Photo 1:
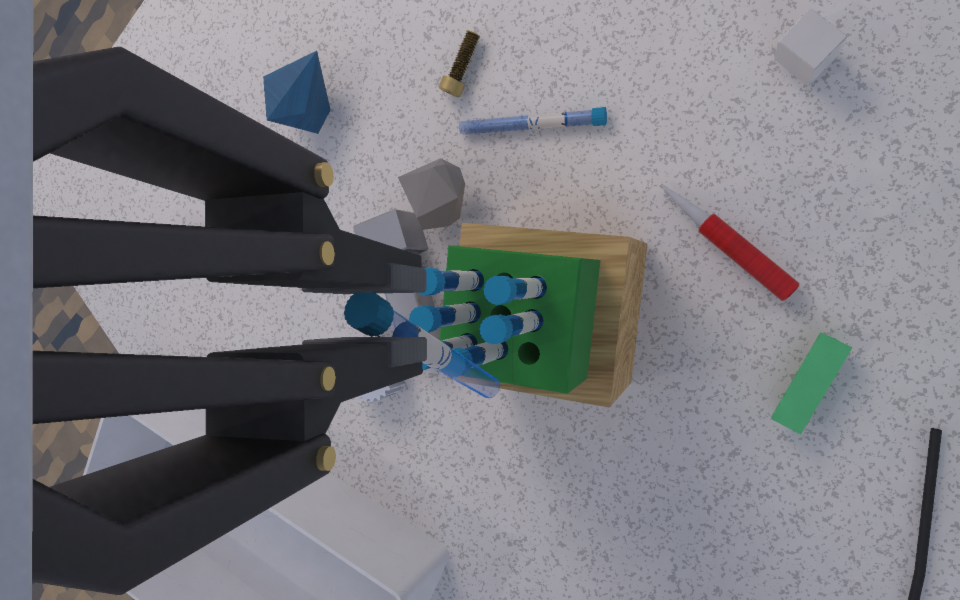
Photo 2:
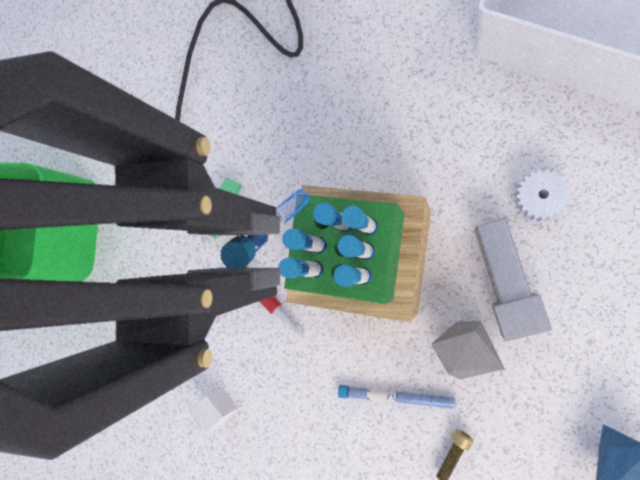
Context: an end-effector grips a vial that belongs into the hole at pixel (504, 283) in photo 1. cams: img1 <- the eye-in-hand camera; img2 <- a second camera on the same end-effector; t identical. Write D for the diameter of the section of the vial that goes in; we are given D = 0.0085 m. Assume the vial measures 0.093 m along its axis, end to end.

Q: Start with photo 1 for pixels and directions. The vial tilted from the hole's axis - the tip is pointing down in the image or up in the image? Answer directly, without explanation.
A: down
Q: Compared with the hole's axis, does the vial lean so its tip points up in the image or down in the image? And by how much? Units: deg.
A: 21.5° down
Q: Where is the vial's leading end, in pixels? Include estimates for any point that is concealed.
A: [490, 387]
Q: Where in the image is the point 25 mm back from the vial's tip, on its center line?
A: [464, 372]
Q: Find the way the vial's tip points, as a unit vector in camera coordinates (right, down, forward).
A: [0.37, 0.33, 0.87]
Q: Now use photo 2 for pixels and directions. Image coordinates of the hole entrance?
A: [339, 272]
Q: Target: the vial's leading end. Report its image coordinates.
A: [302, 196]
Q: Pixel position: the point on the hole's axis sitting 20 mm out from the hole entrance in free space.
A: [331, 272]
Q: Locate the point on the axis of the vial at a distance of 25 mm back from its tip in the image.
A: [289, 208]
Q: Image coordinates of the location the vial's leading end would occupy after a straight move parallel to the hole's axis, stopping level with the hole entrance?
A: [325, 208]
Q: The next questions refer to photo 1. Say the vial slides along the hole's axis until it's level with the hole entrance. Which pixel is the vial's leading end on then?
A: [525, 370]
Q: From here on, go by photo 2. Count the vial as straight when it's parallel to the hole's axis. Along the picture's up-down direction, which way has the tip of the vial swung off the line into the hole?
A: Upward
